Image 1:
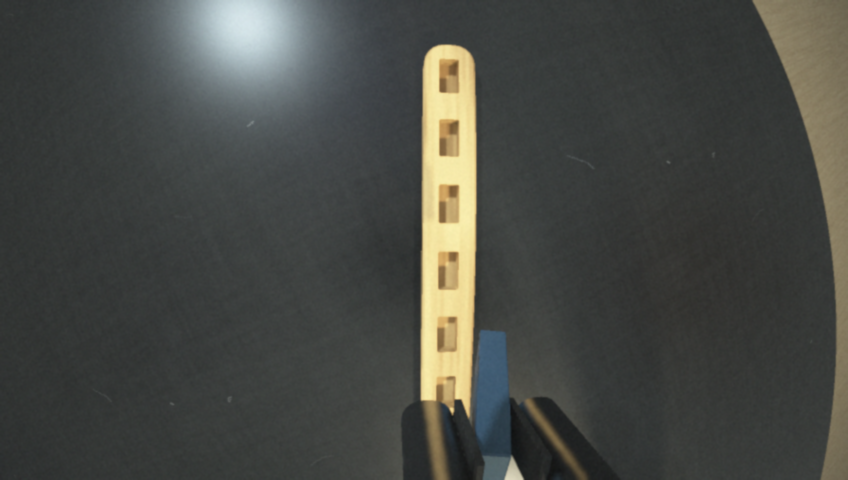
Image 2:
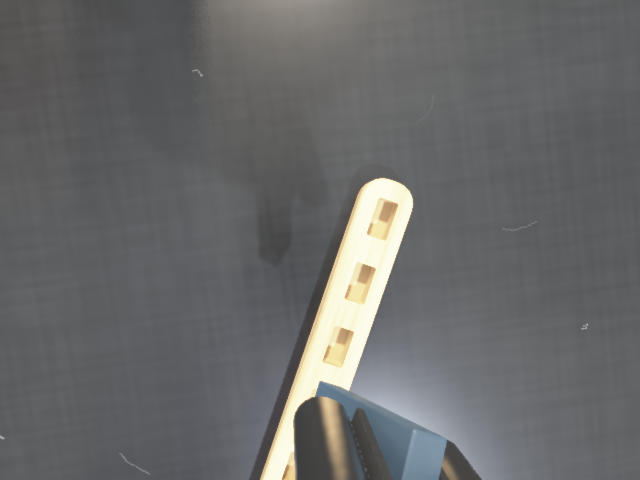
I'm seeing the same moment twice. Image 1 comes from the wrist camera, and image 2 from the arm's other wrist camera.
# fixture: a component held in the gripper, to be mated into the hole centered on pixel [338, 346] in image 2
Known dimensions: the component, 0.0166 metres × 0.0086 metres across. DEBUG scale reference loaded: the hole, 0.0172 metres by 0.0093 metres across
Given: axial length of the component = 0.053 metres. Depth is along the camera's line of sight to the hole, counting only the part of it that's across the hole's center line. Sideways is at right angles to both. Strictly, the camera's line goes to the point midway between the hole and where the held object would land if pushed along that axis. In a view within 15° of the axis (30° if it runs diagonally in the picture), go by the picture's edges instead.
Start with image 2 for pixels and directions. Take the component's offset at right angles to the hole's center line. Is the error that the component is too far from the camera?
Yes

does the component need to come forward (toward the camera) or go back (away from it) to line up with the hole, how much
forward, 1.9 mm

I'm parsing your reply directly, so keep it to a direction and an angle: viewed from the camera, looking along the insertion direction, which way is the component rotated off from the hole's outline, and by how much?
clockwise 2°

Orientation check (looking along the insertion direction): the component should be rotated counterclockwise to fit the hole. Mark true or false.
True

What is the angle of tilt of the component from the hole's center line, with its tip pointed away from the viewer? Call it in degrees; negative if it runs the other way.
6

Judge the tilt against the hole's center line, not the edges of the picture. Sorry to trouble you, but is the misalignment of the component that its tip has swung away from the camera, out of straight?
Yes

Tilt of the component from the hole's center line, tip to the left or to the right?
left

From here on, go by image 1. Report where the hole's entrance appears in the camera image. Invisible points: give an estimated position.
(447, 334)

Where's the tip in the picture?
(490, 350)

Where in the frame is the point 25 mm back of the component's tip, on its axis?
(489, 399)

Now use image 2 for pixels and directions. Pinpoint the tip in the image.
(323, 409)

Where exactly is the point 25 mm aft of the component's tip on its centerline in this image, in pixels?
(358, 433)

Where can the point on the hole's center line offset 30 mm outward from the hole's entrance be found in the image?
(348, 373)

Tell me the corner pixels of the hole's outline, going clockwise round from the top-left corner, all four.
(334, 325), (354, 331), (341, 368), (321, 362)

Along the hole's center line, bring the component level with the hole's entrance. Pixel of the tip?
(313, 358)

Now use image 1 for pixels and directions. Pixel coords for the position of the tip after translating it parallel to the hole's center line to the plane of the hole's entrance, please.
(466, 316)

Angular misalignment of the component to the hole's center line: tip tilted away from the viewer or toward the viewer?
toward

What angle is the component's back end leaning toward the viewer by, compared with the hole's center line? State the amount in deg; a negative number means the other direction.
-8
